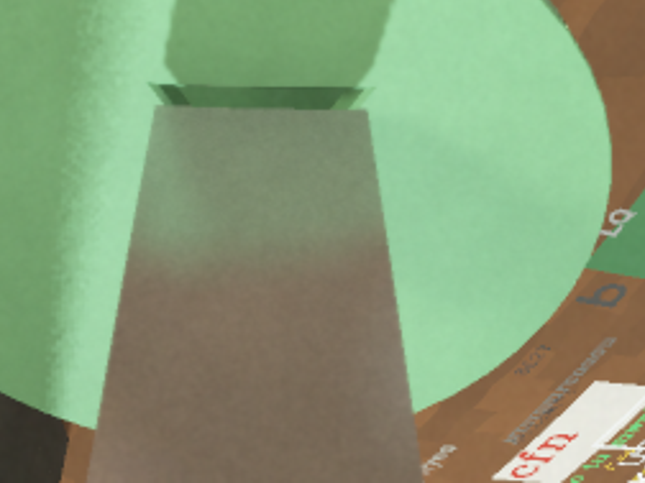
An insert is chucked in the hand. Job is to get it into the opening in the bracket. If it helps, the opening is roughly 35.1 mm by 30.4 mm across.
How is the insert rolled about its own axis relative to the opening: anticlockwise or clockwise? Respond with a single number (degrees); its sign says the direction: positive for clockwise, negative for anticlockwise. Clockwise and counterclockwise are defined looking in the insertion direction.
0
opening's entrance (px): (260, 137)
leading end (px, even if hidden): (260, 150)
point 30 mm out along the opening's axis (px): (258, 258)
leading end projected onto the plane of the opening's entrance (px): (260, 137)
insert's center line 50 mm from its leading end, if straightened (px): (256, 382)
